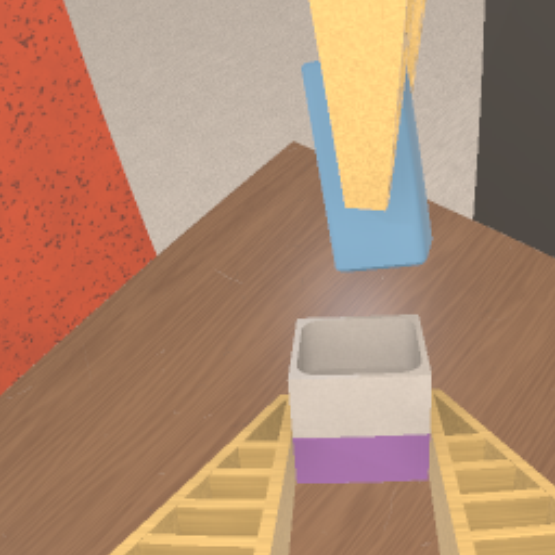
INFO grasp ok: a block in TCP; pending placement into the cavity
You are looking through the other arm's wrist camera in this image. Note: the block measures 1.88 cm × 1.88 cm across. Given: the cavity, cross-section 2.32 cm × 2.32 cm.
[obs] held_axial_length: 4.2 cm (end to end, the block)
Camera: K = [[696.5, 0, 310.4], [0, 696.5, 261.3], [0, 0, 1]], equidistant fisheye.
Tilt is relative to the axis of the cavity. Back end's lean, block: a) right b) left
b
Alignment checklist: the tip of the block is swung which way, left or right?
right
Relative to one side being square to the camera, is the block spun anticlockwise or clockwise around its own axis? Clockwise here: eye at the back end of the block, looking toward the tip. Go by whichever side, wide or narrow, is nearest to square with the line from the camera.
Clockwise
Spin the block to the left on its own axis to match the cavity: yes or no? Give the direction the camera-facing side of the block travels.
No
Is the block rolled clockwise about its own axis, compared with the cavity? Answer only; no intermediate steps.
Yes
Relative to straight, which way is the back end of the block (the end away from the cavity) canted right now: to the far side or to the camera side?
Far side
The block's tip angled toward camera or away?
toward
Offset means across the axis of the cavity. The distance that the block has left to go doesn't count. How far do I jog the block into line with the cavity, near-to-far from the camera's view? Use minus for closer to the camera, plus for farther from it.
-18.0 mm
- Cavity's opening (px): [358, 344]
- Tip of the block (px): [386, 256]
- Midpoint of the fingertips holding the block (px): [375, 184]
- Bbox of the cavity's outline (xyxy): [295, 316, 424, 376]
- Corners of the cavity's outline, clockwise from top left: [302, 320], [413, 316], [424, 371], [295, 376]
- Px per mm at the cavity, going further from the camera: 2.4
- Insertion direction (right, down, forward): [0.06, 0.93, 0.35]
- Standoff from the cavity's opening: 11.3 mm
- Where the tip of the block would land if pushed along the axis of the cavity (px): [387, 305]
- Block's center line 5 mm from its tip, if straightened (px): [385, 234]
